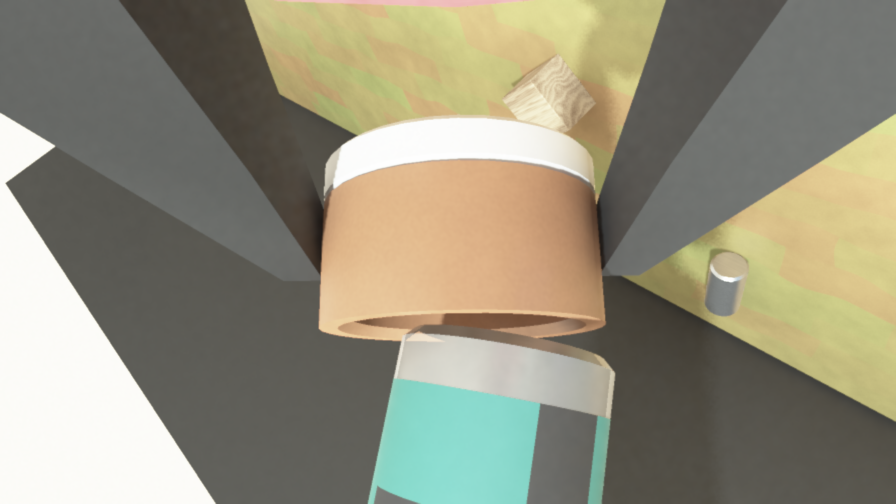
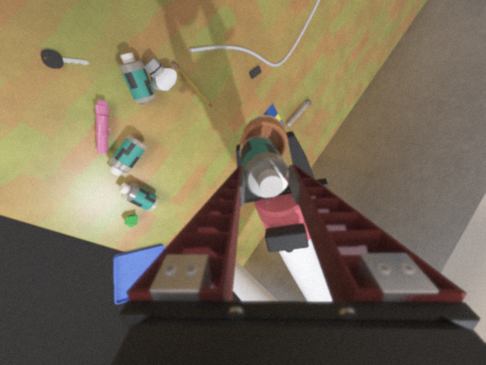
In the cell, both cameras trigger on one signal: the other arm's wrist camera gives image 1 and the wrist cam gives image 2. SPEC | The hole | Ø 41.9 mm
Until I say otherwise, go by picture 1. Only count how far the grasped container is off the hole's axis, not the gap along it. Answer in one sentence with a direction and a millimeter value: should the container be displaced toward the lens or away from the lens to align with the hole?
It should be displaced 2.7 mm away from the lens.
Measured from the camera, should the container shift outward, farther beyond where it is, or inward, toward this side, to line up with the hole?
Outward
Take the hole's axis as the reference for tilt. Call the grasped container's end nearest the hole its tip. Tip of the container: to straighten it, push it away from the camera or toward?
Toward
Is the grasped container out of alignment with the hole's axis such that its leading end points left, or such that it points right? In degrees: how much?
right, 11°
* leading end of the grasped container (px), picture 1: (507, 345)
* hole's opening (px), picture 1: (461, 329)
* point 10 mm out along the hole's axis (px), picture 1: (462, 383)
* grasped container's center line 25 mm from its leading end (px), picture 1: (484, 491)
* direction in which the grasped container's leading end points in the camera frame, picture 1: [0.18, -0.95, 0.25]
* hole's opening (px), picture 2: (263, 146)
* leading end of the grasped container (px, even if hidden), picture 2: (256, 151)
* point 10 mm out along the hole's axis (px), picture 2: (263, 149)
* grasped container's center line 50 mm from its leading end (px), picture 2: (265, 172)
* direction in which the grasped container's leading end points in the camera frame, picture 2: [-0.09, -0.48, 0.87]
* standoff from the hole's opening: 3.4 mm
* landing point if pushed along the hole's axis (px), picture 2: (257, 150)
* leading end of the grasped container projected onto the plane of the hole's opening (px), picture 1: (507, 326)
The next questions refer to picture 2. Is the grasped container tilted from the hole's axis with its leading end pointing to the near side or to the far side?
far side
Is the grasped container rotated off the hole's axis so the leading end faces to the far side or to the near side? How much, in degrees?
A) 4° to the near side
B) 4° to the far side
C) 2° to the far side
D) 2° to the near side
C
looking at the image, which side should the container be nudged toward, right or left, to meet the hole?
right
